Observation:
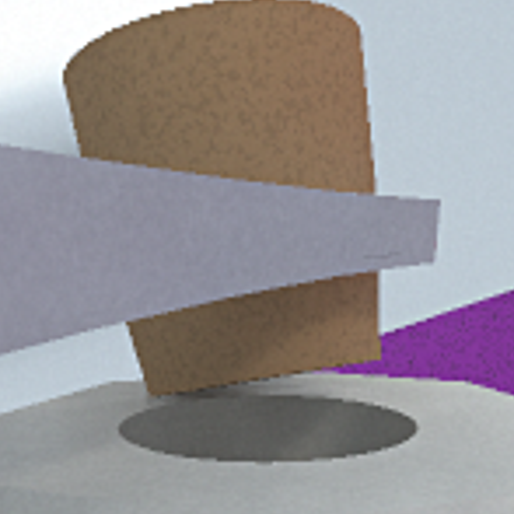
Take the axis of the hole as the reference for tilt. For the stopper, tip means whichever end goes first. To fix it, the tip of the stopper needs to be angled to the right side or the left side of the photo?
It needs to be angled to the left side.

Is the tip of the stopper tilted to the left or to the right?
The tip is tilted to the right.

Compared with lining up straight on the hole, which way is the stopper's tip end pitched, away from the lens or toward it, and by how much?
Toward the lens, 10.4°

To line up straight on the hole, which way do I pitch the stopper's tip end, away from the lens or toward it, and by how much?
Away from the lens, 10.4°

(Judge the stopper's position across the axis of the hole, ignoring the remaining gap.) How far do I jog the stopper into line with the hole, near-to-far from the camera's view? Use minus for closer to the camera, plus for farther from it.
-8.5 mm
